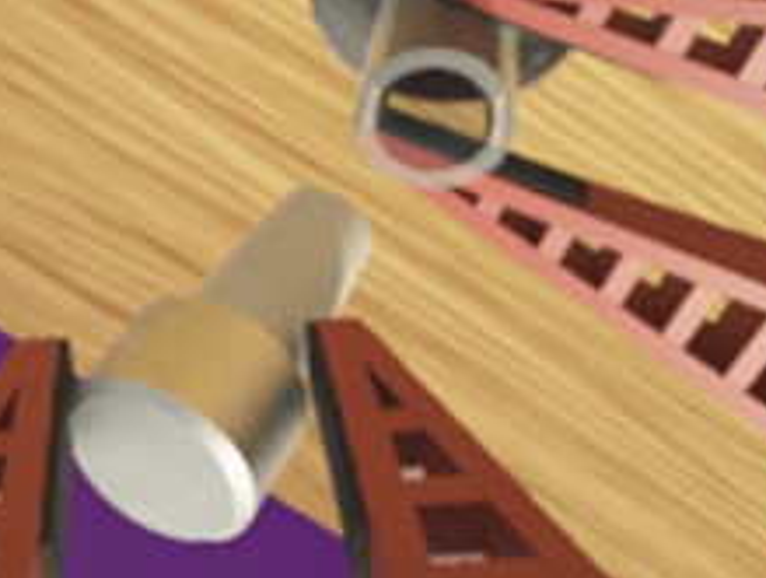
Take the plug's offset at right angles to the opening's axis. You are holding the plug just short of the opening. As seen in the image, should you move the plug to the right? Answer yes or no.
Yes

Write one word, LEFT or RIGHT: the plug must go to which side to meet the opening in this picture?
RIGHT

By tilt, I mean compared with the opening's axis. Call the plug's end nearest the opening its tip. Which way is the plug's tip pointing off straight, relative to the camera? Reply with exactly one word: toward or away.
toward

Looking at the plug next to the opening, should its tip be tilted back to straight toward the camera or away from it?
Its tip should be tilted back away from the camera.

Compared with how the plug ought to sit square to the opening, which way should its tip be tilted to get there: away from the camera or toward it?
Away from the camera

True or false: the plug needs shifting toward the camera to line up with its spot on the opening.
True

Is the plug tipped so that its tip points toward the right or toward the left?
Its tip points toward the right.

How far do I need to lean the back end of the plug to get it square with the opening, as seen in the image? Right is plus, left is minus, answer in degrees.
14.9°

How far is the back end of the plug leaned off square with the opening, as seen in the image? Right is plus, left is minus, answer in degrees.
-14.9°
